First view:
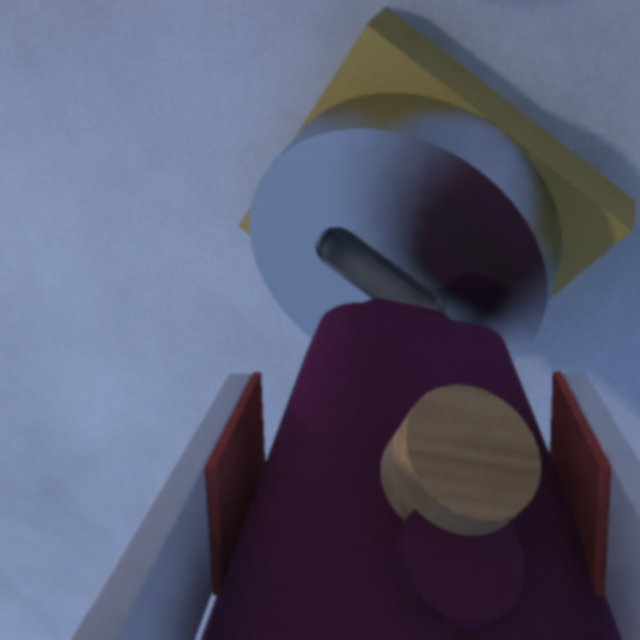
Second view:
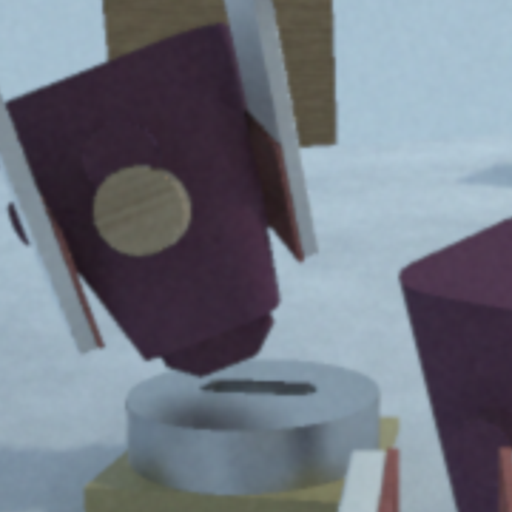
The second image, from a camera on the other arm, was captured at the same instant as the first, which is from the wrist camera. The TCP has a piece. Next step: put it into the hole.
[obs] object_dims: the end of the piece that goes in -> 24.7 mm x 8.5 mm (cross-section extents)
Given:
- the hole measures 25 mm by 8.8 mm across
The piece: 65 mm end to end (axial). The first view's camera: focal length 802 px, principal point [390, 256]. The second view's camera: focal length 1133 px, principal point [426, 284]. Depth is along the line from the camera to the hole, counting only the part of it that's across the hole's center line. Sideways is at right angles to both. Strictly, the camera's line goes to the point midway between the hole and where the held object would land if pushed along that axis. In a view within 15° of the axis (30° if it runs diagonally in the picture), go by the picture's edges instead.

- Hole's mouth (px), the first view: [381, 280]
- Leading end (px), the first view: [404, 312]
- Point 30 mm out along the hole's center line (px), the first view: [308, 406]
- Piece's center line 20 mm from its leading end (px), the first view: [404, 419]
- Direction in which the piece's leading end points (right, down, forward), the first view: [0.01, -0.75, 0.66]
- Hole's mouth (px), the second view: [258, 387]
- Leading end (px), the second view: [229, 365]
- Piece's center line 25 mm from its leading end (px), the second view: [182, 256]
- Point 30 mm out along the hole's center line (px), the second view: [255, 248]
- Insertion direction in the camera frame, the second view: [-0.01, 0.98, 0.19]
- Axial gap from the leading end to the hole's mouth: 5.2 mm
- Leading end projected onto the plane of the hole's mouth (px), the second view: [230, 388]
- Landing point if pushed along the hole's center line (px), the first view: [414, 292]
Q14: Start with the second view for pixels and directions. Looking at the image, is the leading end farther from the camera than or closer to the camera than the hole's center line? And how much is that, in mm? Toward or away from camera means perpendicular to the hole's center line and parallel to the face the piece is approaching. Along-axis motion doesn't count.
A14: 0.5 mm closer
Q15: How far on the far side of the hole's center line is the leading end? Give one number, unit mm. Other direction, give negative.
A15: -0.5
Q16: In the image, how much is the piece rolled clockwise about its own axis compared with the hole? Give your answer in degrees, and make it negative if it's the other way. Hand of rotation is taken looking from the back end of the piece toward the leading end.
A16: -12.0
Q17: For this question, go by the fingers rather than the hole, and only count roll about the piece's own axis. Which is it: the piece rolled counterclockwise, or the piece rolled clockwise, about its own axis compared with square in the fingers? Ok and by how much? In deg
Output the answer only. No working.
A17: 19.1 deg clockwise
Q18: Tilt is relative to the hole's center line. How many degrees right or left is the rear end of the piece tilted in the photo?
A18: 21.2° left.
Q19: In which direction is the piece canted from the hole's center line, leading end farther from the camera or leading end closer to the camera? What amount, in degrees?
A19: 6.3 deg closer
